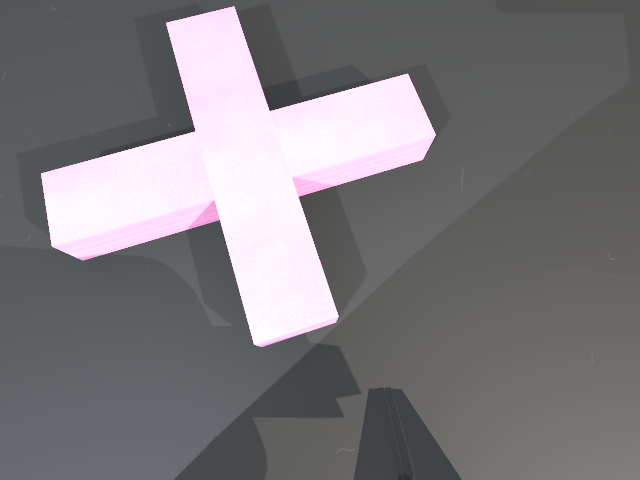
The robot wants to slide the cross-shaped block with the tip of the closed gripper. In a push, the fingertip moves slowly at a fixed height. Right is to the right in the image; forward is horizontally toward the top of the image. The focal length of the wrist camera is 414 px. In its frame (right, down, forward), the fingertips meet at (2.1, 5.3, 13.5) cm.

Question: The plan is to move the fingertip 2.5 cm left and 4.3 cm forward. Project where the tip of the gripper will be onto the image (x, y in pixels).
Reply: (307, 273)

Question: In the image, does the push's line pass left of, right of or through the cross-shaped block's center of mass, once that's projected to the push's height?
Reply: Through it

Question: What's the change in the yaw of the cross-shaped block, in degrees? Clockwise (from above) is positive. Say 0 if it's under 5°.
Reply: 0
